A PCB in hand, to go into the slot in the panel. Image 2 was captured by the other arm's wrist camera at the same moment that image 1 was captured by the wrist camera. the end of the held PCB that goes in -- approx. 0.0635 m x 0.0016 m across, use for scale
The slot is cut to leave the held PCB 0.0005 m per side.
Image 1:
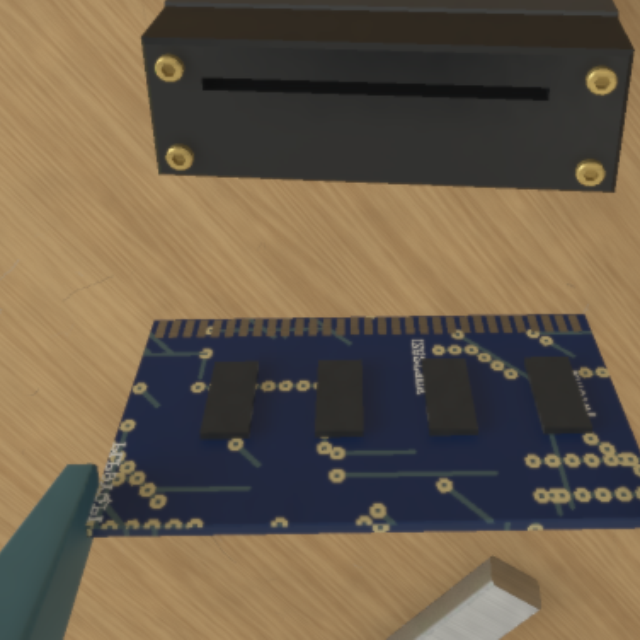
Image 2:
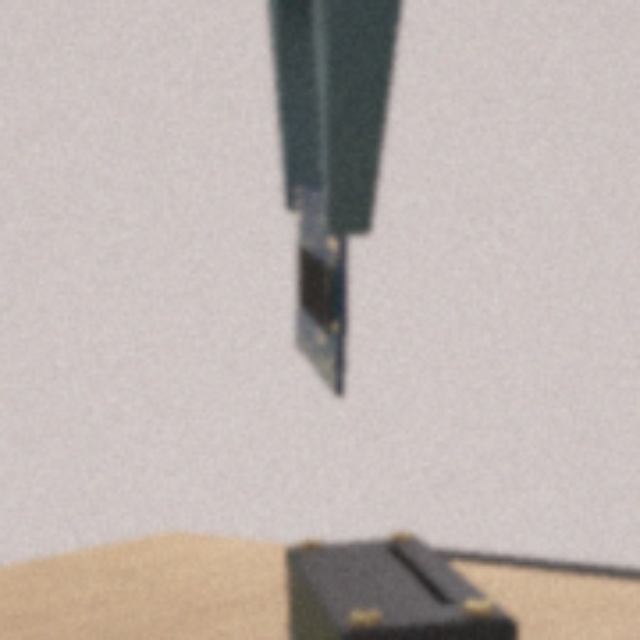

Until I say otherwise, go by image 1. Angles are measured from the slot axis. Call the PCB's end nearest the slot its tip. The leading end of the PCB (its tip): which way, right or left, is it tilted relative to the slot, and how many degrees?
Left, 5°
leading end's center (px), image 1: (369, 320)
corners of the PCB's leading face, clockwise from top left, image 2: (296, 348), (303, 348), (344, 397), (335, 397)
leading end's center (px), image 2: (318, 370)
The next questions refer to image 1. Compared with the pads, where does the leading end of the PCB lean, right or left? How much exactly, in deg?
0°
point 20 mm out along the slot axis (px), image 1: (364, 146)
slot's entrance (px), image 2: (416, 572)
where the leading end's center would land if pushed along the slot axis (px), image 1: (384, 166)
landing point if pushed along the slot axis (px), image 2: (332, 582)
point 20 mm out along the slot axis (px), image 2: (409, 470)
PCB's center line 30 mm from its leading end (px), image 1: (376, 500)
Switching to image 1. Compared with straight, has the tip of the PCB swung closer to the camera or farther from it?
farther
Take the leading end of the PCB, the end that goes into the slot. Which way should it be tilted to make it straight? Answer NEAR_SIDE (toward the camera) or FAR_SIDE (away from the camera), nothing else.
NEAR_SIDE
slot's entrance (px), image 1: (372, 88)
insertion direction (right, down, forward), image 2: [0.07, 0.99, 0.09]
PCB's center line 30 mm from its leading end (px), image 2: (320, 211)
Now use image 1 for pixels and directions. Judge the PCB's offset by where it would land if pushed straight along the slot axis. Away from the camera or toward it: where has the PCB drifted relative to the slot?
Away from it
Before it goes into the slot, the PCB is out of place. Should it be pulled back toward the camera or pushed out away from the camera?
Pulled back
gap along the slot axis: 0.0407 m
